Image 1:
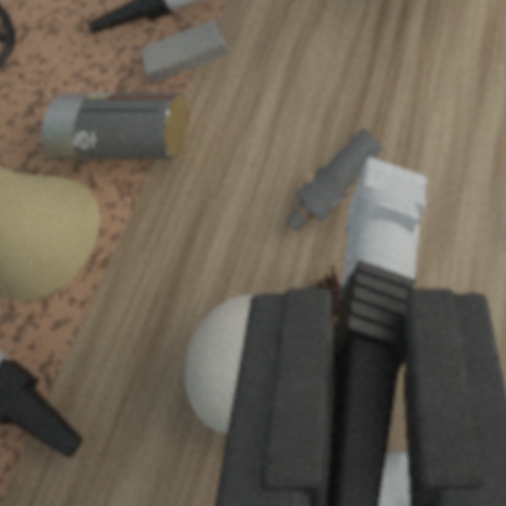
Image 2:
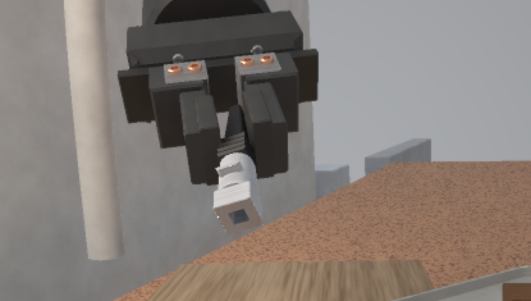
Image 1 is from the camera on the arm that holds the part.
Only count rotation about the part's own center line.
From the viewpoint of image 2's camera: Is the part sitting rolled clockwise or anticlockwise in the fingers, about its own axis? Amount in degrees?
17.4° anticlockwise
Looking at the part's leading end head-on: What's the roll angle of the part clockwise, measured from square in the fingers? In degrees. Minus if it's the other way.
-17.4
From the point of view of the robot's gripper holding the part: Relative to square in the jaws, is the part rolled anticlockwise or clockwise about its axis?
Clockwise
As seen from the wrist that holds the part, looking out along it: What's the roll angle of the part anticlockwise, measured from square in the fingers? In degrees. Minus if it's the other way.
-17.4
